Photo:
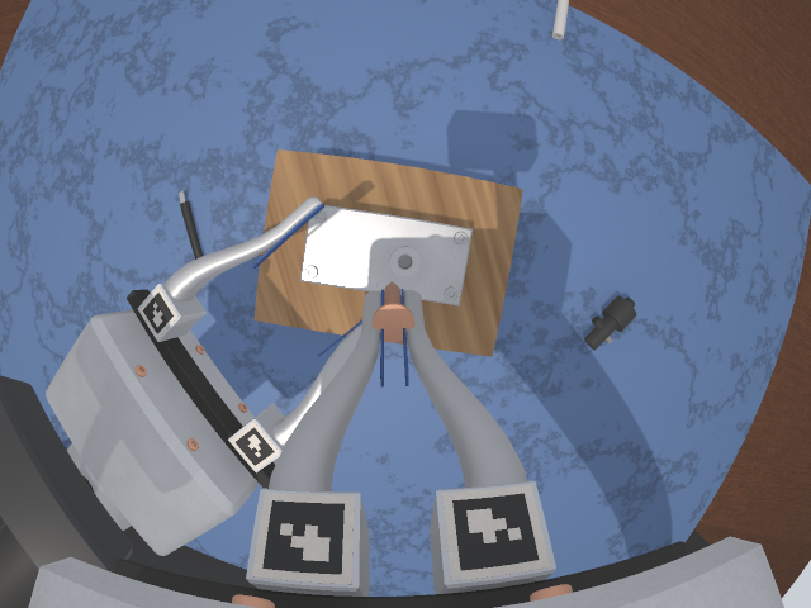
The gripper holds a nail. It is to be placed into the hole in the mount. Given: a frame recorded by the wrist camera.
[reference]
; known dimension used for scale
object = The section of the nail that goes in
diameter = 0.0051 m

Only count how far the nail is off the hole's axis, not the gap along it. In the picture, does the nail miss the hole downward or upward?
It misses downward in the picture.

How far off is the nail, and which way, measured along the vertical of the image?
4.0 mm toward the bottom

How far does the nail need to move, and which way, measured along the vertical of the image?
4.0 mm toward the top

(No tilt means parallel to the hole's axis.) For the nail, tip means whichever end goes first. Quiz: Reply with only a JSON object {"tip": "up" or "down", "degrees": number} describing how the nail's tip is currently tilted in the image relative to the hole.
{"tip": "up", "degrees": 14.1}

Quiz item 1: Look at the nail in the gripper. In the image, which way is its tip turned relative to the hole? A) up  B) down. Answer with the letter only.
A

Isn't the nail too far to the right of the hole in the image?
No
